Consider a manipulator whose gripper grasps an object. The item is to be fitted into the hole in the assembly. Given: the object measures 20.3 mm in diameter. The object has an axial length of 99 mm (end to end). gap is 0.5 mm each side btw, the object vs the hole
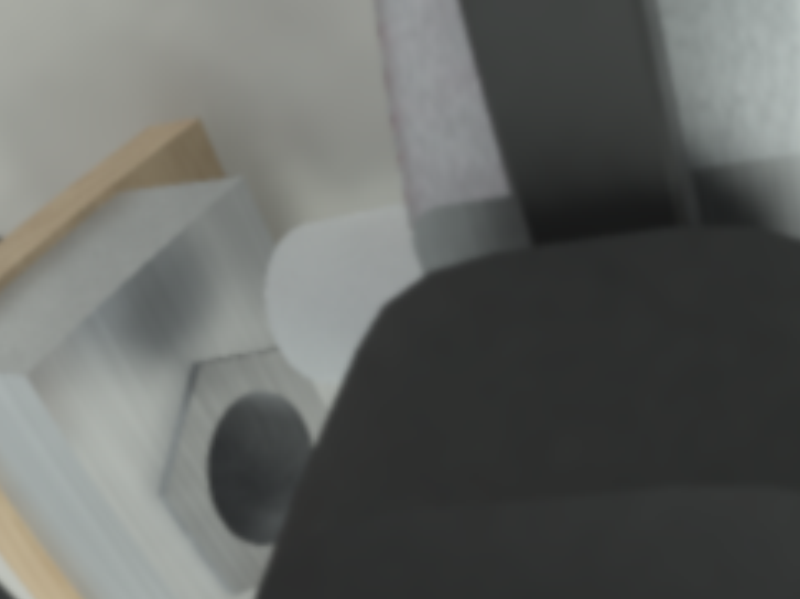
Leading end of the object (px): [324, 302]
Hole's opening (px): [263, 468]
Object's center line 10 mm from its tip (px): [379, 294]
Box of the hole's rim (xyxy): [206, 390, 315, 545]
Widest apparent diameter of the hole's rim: 155 px
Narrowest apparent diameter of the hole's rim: 108 px
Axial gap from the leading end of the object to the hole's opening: 15 mm
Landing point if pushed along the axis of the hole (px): [245, 303]
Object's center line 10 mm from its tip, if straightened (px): [383, 301]
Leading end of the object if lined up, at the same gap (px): [342, 477]
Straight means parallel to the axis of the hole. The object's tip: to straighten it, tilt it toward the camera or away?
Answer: Toward, by 3°.
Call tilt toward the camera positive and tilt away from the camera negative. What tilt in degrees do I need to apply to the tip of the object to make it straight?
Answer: +3°
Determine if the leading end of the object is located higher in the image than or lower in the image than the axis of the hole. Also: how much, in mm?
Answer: 22 mm higher
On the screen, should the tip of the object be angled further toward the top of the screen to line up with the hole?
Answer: Yes
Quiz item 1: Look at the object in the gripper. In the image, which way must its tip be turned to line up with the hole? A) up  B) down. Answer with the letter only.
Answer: A
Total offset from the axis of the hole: 22 mm
